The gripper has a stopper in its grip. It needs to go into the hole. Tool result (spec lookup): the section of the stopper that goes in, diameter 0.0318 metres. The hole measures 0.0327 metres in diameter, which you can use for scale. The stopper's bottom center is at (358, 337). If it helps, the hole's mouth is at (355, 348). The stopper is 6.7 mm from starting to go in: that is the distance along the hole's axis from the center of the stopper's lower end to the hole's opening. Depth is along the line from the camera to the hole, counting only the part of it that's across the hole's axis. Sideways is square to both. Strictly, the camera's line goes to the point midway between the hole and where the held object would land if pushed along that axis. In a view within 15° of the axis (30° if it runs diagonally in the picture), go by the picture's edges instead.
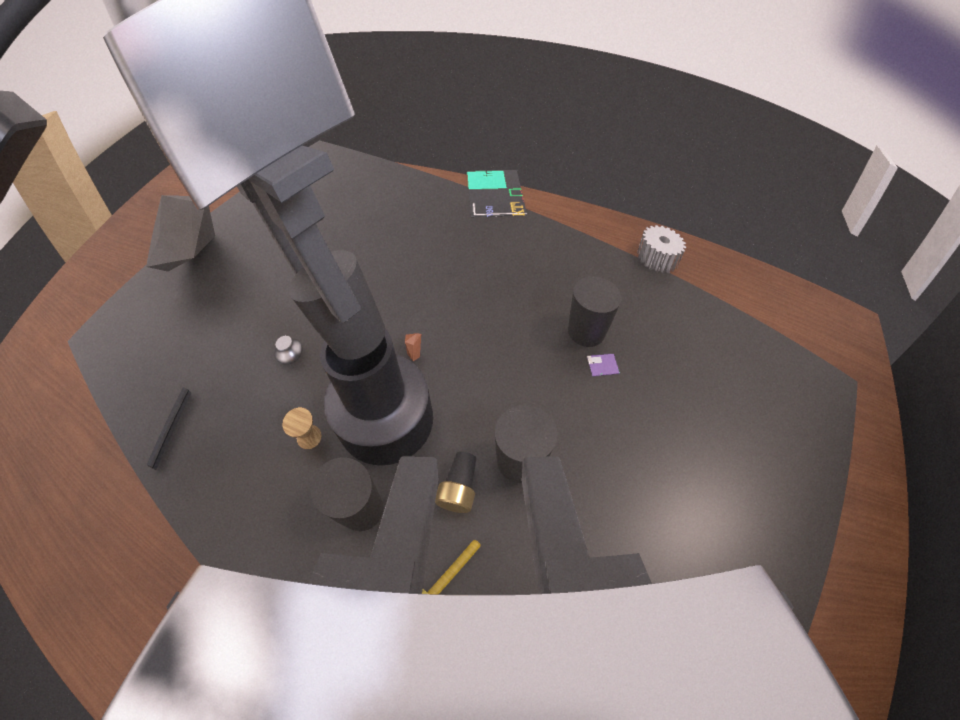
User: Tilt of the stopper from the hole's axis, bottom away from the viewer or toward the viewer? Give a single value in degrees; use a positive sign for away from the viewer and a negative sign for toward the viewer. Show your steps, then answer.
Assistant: Bottom at (358, 337)
10 mm back along its center line: (350, 323)
If it were straight, that would be at (354, 324)
The difference has a component of 2.6 px away from the viewer
At about 1.53 px/mm, that's 2.6 / 1.53 = 1.7 mm
Its rear end leans asin(1.7 / 10) = 10° that way, so its bottom points toward the viewer
Answer: -10

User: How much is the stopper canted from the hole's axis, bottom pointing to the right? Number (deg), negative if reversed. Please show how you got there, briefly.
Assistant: Bottom at (358, 337)
10 mm back along its center line: (350, 323)
If it were straight, that would be at (354, 324)
The difference has a component of 3.1 px to the left
At about 2.06 px/mm, that's 3.1 / 2.06 = 1.5 mm
Its rear end leans asin(1.5 / 10) = 9° that way, so its bottom points to the right
Answer: 9

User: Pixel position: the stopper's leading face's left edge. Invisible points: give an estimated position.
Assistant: (334, 350)

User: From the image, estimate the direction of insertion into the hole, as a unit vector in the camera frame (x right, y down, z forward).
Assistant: [0.01, 0.57, 0.82]

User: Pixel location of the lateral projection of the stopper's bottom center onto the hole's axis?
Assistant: (352, 340)

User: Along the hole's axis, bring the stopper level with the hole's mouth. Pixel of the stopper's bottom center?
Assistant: (361, 345)
